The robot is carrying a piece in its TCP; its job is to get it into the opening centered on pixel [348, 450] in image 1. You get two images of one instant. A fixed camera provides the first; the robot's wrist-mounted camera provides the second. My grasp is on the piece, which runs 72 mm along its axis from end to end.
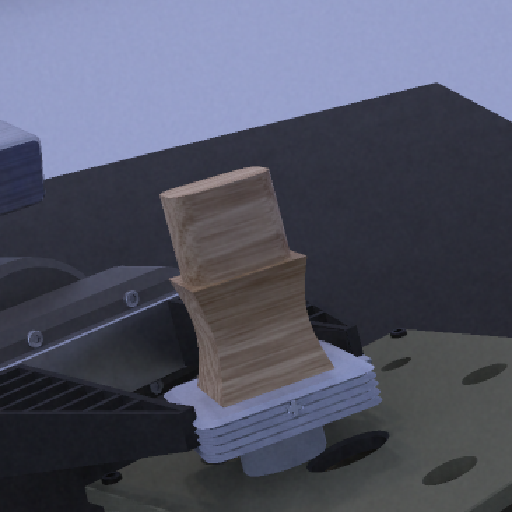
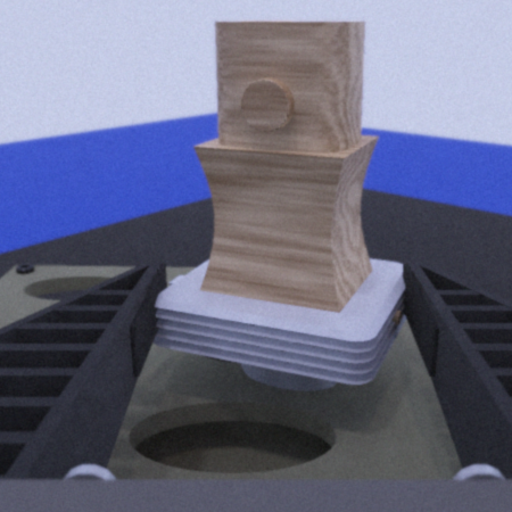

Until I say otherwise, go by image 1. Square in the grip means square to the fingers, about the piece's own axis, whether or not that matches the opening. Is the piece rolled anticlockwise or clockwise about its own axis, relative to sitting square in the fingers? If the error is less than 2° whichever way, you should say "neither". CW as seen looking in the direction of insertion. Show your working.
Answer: Across its bottom, its midline runs from (247, 474) to (323, 446)
Square in the fingers, that would run from (255, 478) to (316, 443)
So it's rolled about 22° clockwise
=> Clockwise
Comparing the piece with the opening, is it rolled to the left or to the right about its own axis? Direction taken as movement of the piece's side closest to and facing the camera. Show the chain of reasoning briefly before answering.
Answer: Across its bottom, its midline runs from (247, 474) to (323, 446)
Matched to the opening, that would run from (254, 477) to (316, 443)
So it's rolled about 20° to the left
=> Left
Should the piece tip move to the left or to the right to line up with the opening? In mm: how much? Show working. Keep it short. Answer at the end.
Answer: Bottom at (286, 460), opening at (348, 450)
Gap along the axis ≈ 0.2 mm
Pushed straight in, it lands at (286, 460)
Its miss has a component of 62.5 px to the left
Scale that way ≈ 4.05 px/mm
Offset = 62.5 / 4.05 = 15.4 mm
=> 15.4 mm right
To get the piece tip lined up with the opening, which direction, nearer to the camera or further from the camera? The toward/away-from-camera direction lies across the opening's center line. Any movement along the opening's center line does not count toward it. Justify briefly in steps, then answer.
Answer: Image 1: bottom at (286, 460), opening at (348, 450)
Image 2: bottom at (289, 374), opening at (248, 347)
Let g be the gap along the axis, d the offset away from image 1's camera, and s the offset to the right in image 1
s ≈ -15.4 mm
In image 1 it looks 1.6 mm out along the axis: 0.94 g + 0.35 d + 0.01 s = 1.6
In image 2 it looks -6.0 mm out along the axis: 0.89 g - 0.35 d + 0.3 s = -6.0
Solving: g = 0.2 mm, d = 4.5 mm
=> Nearer
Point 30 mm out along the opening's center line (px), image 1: (319, 336)
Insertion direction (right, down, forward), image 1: [0.24, 0.96, 0.13]
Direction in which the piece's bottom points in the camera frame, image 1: [0.24, 0.96, 0.13]
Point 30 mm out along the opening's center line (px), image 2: (245, 224)
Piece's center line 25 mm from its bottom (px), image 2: (289, 265)
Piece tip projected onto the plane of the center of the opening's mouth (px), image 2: (289, 374)
